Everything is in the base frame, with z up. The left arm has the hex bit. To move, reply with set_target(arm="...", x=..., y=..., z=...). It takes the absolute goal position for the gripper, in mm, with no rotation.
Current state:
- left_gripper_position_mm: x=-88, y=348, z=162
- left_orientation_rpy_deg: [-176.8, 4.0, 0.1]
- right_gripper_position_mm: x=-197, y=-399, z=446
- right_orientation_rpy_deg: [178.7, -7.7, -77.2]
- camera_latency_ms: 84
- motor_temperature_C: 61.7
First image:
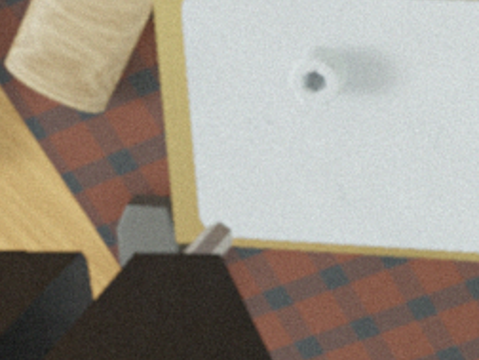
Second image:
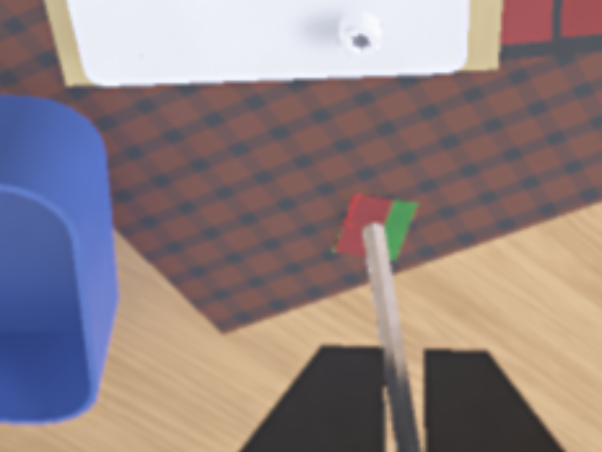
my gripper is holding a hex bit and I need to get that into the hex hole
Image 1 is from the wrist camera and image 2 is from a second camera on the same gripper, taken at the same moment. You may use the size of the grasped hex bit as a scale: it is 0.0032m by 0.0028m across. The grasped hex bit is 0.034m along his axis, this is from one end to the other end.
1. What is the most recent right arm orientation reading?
[178.7, -7.7, -77.2]
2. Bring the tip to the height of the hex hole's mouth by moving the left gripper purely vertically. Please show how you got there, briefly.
Now at x=-88, y=348, z=162
Move by x=0, y=0, z=-36
x: -88 + 0 = -88
y: 348 + 0 = 348
z: 162 - 36 = 126
Answer: set_target(arm="left", x=-88, y=348, z=126)
